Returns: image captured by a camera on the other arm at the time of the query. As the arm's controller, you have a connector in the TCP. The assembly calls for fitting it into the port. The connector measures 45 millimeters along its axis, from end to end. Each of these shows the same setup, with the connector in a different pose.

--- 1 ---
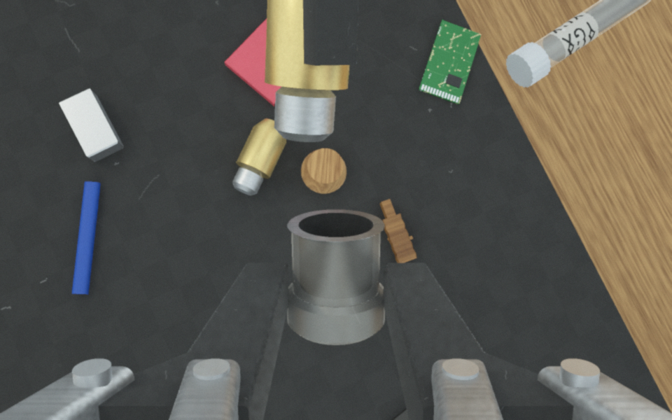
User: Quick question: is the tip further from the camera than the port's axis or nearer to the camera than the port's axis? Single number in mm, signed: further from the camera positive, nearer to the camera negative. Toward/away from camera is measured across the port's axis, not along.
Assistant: +32.6
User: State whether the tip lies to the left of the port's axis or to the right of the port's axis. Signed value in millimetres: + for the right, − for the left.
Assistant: -7.7
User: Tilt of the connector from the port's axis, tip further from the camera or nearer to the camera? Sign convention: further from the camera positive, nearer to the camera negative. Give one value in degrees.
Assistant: 0

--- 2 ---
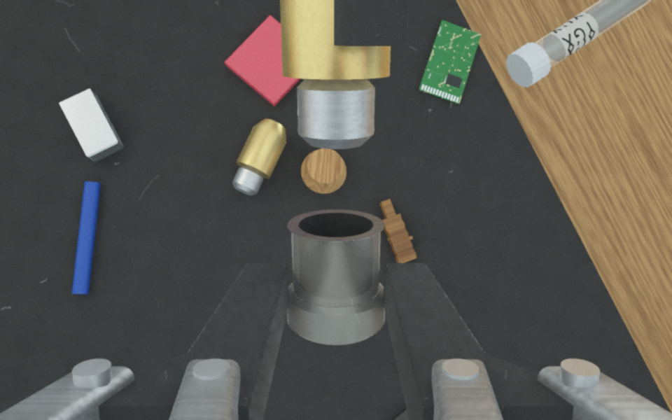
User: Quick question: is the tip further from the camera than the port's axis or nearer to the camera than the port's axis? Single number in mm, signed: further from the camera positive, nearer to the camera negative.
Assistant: 0.0
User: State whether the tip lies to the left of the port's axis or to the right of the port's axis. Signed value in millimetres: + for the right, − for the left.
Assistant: 0.0
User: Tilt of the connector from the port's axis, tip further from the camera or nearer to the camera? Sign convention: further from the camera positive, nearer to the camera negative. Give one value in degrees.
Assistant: 0

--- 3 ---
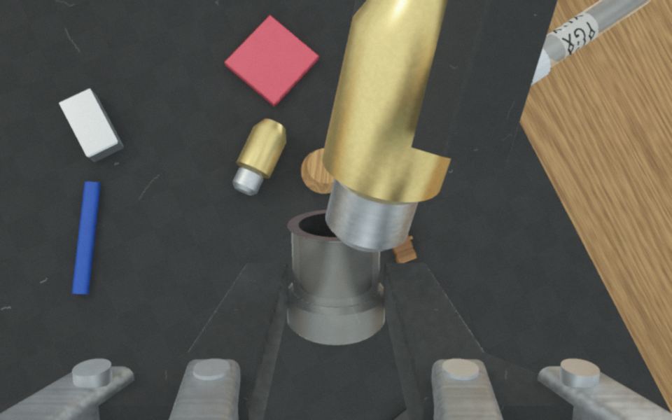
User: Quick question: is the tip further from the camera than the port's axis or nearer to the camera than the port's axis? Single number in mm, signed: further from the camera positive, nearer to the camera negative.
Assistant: -15.5
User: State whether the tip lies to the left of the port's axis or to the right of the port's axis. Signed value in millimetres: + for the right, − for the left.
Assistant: +5.6
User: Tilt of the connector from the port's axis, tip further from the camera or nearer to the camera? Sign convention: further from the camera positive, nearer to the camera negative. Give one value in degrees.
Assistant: +12

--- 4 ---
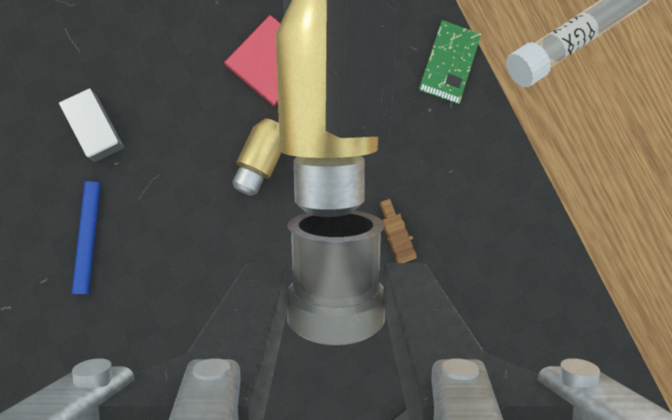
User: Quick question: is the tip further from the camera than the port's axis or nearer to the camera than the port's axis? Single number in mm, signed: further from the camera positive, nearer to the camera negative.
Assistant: +5.4
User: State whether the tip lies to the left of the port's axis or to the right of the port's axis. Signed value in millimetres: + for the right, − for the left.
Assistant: -1.4
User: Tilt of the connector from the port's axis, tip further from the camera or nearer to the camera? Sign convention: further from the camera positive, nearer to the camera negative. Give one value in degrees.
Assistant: -2

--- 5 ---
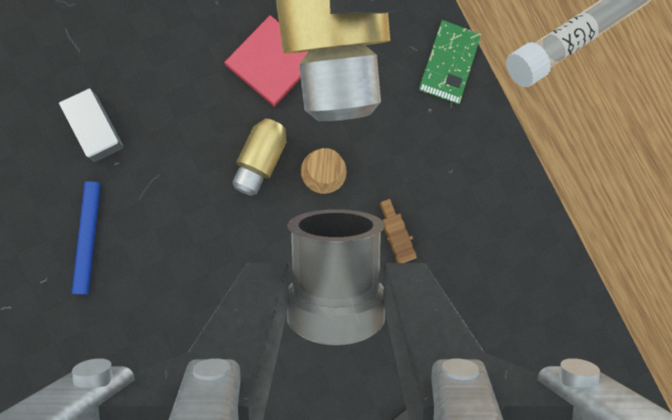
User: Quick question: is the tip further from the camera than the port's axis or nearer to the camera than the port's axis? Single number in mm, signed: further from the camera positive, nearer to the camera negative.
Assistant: +0.6
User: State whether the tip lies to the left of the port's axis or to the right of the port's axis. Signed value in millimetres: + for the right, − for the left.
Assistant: +1.7
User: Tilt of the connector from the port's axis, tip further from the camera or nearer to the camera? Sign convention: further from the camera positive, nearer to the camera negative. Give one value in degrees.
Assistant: -3

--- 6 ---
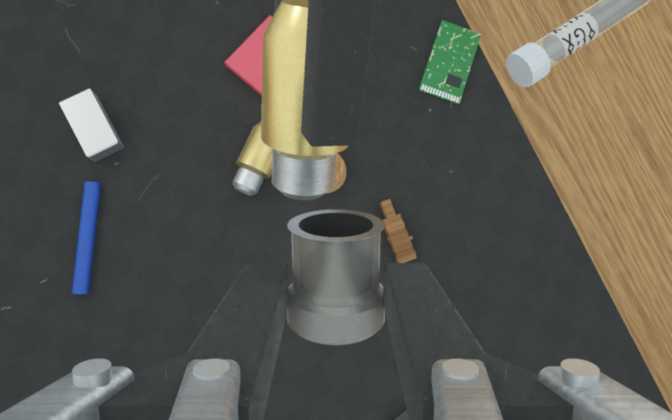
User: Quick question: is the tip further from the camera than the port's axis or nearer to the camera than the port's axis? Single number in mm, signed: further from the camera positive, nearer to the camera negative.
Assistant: +21.9
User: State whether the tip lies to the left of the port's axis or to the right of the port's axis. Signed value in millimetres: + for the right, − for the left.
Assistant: -7.9
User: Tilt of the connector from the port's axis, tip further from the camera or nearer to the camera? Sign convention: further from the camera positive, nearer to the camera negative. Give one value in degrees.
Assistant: +10

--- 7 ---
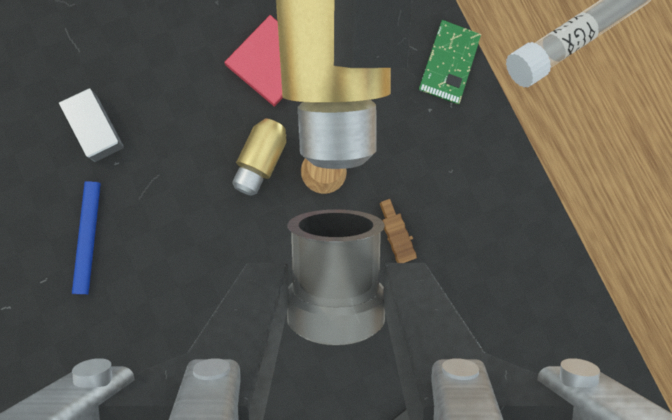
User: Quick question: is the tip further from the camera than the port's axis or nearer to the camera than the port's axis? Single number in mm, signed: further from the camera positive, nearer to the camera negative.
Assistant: -1.6
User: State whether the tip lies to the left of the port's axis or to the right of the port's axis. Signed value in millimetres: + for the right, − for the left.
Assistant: +0.5
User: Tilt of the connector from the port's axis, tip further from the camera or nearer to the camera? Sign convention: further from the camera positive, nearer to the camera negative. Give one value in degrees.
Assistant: +2

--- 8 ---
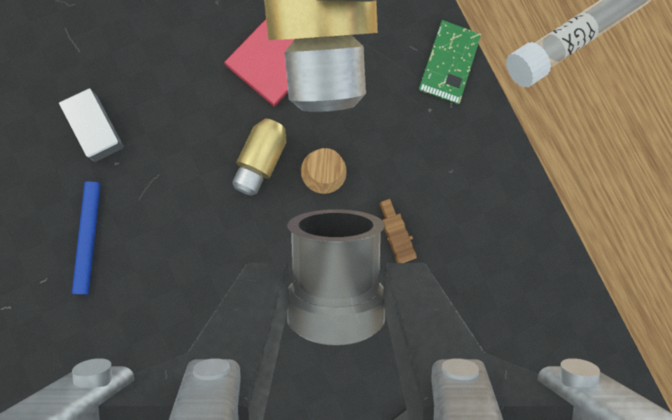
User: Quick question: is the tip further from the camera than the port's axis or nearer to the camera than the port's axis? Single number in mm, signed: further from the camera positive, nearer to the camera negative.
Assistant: +0.4
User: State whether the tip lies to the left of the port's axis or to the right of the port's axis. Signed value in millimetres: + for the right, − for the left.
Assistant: -1.6
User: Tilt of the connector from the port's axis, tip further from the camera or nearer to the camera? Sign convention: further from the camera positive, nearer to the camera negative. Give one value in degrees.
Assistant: 0
